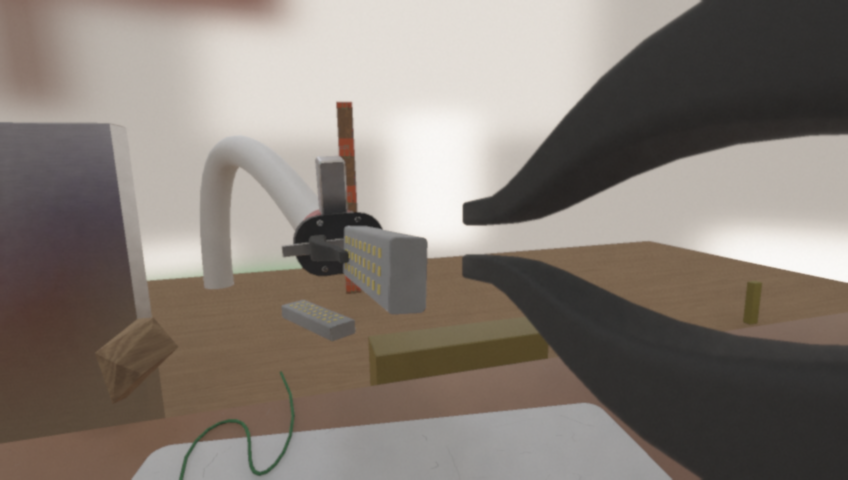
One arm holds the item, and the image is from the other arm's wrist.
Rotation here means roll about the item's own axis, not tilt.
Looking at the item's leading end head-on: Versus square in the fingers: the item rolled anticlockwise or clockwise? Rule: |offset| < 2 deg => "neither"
Clockwise
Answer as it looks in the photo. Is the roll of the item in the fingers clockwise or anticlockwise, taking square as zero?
Clockwise
